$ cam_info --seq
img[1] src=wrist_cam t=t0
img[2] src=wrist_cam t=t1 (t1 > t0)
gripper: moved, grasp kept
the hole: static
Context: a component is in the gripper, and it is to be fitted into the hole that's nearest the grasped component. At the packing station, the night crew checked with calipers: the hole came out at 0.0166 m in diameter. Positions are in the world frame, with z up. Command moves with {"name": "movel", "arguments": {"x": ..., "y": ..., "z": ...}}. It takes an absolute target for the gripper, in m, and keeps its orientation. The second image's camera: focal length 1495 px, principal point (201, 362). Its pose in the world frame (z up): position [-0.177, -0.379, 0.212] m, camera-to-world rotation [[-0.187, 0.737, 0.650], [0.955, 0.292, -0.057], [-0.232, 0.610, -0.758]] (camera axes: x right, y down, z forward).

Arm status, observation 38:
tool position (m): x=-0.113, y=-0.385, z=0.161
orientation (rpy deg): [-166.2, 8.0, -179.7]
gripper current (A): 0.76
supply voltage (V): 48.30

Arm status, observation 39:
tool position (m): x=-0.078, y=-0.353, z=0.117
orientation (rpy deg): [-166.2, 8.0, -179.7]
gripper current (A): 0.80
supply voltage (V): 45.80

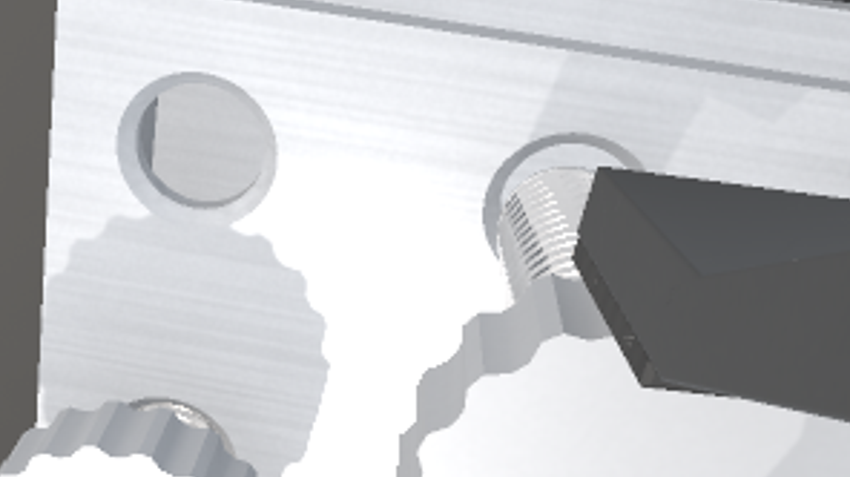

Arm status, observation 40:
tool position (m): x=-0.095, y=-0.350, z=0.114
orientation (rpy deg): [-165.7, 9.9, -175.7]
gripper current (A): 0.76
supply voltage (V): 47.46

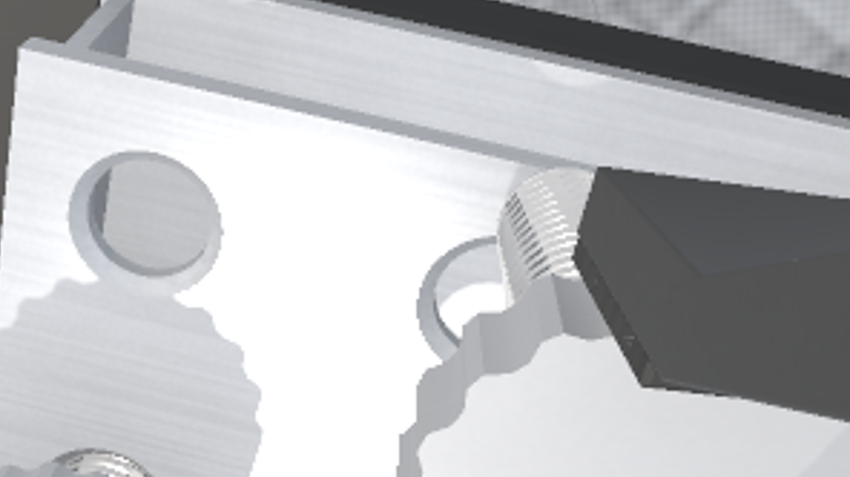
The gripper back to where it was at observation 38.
{"name": "movel", "arguments": {"x": -0.113, "y": -0.385, "z": 0.161}}
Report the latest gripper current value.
0.76 A
